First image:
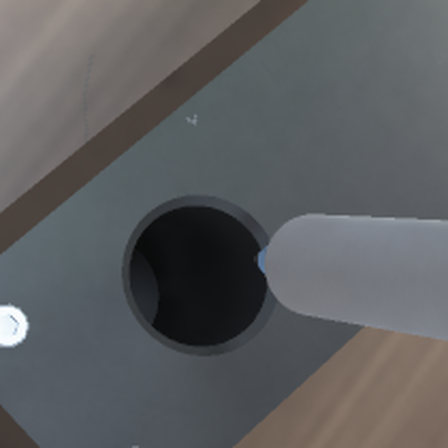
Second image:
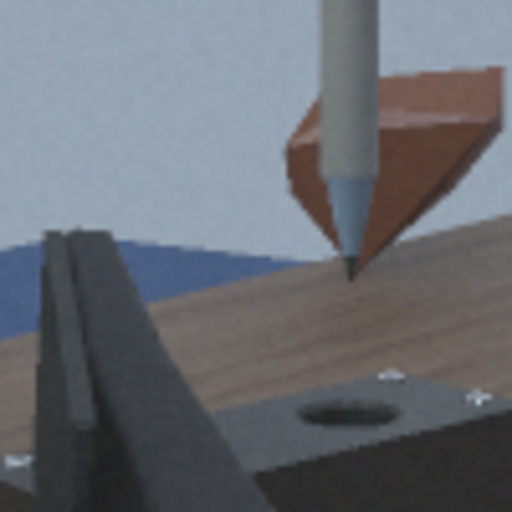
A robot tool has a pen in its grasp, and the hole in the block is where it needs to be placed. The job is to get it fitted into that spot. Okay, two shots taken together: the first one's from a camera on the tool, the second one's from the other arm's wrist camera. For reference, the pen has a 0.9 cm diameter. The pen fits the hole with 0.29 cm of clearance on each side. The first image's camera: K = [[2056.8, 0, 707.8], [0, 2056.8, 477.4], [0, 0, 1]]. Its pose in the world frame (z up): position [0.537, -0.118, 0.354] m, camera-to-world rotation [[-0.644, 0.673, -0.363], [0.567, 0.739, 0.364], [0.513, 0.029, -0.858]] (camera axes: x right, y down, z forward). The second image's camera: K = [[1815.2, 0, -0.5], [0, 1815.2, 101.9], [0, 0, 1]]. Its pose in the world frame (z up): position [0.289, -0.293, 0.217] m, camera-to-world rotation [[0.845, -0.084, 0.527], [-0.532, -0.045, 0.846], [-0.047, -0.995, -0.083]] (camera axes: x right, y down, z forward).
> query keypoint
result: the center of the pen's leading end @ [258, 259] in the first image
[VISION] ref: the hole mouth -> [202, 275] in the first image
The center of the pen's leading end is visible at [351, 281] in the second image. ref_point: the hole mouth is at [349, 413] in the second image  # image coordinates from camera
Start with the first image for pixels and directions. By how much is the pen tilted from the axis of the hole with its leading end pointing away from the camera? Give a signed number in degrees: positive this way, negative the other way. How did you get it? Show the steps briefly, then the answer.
If it were straight, the pen would be seen about 19° from end-on
It's seen about 17° from end-on
Its back end leans 19 - 17 = 2° closer to the camera, so its leading end points farther from the camera
Answer: 2
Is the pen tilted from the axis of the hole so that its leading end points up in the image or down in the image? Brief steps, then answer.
Leading end at [258, 259]
30 mm back along its center line: [367, 271]
If it were straight, that would be at [376, 236]
The difference has a component of 32.5 px down in the image
At about 12.19 px/mm, that's 32.5 / 12.19 = 2.7 mm
Its back end leans asin(2.7 / 30) = 5° that way, so its leading end points up in the image
Answer: Up
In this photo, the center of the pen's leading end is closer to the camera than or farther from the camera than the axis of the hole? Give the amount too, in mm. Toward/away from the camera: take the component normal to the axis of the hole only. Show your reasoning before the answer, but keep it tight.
The first image: leading end at [258, 259], hole at [202, 275]
The second image: leading end at [351, 281], hole at [349, 413]
Let g be the gap along the axis, d the offset away from the first image's camera, and s the offset downward in the first image
s ≈ -0.6 mm
In the first image it looks 5.4 mm out along the axis: 0.3 g + 0.95 d = 5.4
In the second image it looks 20.1 mm out along the axis: 0.97 g - 0.06 d + 0.25 s = 20.1
Solving: g = 20.8 mm, d = -0.9 mm
Answer: Closer, 0.9 mm
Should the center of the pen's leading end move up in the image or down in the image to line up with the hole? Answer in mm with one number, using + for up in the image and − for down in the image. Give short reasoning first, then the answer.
Leading end at [258, 259], hole at [202, 275]
Gap along the axis ≈ 20.9 mm
Pushed straight in, it lands at [193, 271]
Its miss has a component of 5.7 px up in the image
Scale that way ≈ 9.7 px/mm
Offset = 5.7 / 9.7 = 0.6 mm
Answer: -0.6
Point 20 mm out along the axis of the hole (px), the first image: [265, 264]
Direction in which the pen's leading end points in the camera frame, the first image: [-0.49, -0.13, 0.86]
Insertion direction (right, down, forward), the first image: [-0.51, -0.03, 0.86]
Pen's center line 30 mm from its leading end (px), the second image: [349, 86]
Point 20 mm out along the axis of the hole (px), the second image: [345, 286]
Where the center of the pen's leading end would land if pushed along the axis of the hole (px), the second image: [355, 414]
